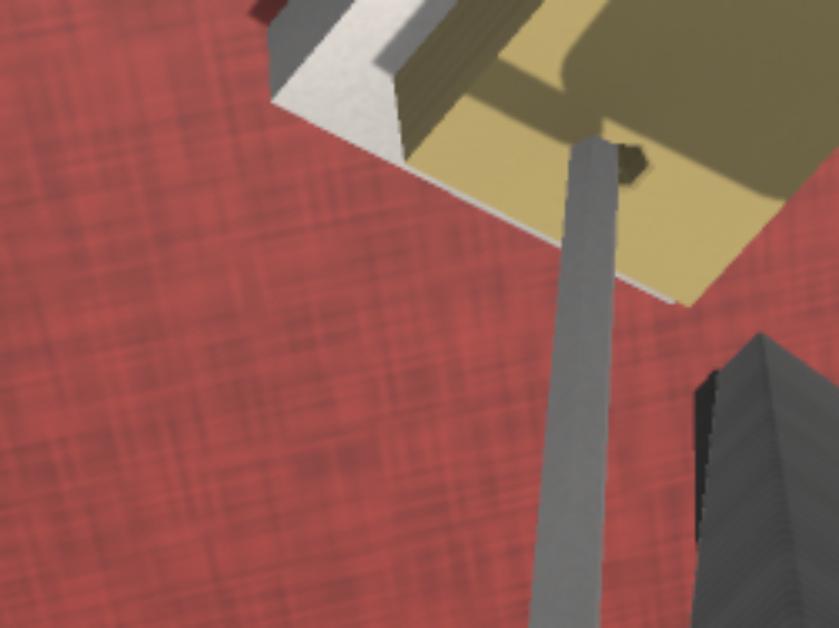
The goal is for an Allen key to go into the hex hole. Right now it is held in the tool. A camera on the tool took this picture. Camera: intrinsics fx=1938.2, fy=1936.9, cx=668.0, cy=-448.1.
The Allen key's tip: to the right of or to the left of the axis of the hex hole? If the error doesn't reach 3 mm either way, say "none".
none
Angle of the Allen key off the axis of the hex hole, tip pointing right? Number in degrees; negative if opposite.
10
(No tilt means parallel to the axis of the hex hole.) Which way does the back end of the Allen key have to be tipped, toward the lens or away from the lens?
Away from the lens
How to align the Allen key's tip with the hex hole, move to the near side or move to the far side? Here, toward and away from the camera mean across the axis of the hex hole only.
far side
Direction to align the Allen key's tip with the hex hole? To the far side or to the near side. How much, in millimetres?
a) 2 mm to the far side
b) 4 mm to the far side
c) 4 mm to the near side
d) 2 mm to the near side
b
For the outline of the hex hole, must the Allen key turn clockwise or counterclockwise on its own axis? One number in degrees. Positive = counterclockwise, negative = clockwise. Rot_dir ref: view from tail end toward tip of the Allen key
17
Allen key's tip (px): (594, 156)
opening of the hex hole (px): (621, 167)
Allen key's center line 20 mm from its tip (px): (583, 327)
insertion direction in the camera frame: [-0.21, -0.38, 0.90]
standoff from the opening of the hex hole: 3 mm
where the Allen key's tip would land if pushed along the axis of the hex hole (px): (588, 132)
